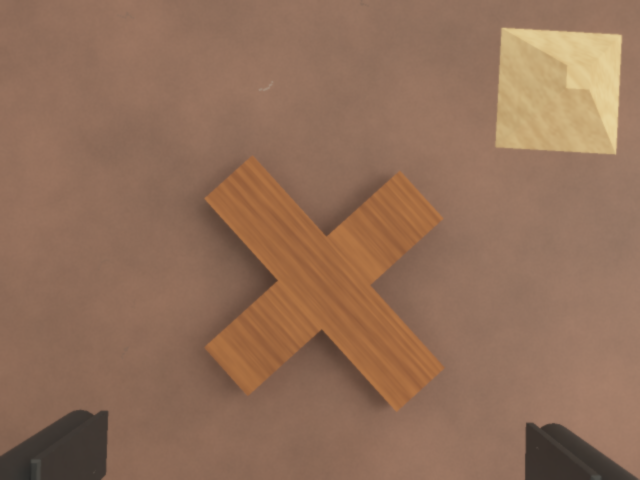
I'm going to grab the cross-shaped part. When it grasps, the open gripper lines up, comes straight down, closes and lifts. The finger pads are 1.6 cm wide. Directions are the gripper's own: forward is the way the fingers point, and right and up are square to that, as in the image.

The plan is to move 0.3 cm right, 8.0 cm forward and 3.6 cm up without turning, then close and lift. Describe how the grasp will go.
It's held firmly, and lifts cleanly.

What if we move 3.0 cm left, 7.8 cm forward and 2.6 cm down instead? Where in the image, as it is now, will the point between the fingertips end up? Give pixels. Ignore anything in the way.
(236, 449)

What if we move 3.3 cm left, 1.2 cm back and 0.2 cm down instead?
(171, 468)

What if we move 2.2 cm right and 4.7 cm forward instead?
(384, 404)

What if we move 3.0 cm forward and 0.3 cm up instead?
(317, 405)

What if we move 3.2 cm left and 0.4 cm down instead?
(187, 460)
